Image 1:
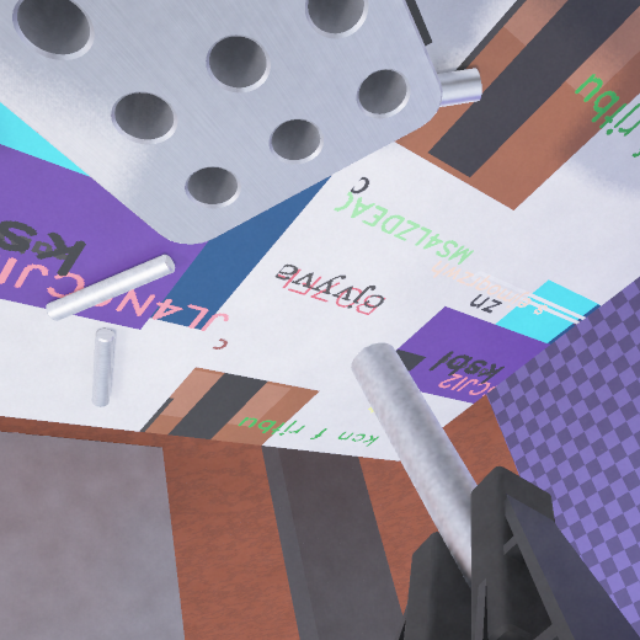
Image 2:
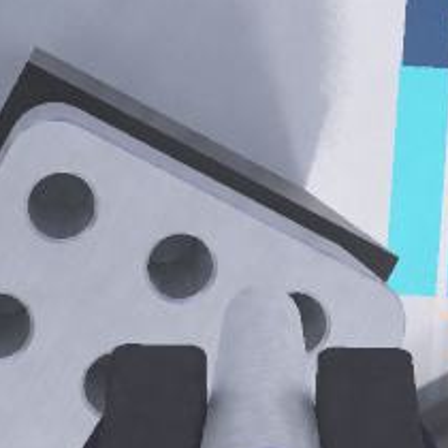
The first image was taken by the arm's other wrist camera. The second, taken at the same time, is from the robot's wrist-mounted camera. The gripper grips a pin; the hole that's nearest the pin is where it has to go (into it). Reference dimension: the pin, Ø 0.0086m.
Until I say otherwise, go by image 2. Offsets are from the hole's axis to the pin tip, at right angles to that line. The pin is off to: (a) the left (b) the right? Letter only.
b
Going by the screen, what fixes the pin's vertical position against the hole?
Bring it lower
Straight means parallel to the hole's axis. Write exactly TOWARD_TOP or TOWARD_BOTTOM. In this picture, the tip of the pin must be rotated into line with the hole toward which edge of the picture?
TOWARD_TOP
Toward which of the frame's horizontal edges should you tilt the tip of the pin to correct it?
Toward the top edge
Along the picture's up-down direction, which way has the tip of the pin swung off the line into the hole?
Downward
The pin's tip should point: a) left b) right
a
